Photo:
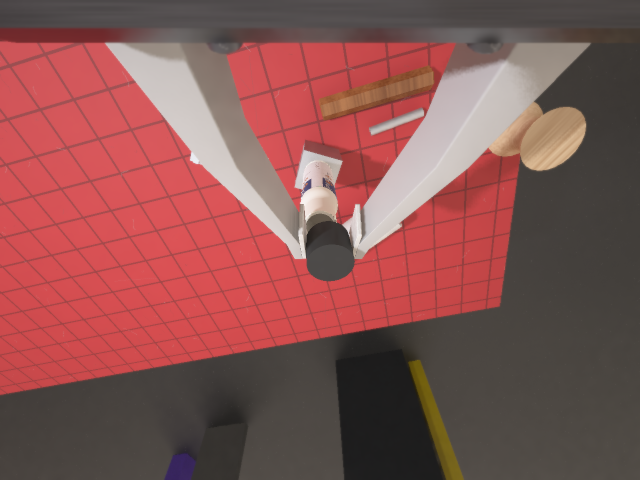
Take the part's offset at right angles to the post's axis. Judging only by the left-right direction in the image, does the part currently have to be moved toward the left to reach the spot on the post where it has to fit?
Yes
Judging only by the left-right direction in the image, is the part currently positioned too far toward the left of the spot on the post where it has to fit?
No
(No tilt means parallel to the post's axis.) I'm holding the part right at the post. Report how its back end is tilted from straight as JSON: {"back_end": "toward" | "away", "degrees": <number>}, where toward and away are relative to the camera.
{"back_end": "away", "degrees": 5}
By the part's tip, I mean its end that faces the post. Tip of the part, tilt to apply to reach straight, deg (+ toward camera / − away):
-5°
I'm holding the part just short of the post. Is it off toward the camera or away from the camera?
It's off away from the camera.
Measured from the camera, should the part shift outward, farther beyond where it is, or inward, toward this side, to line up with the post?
Inward
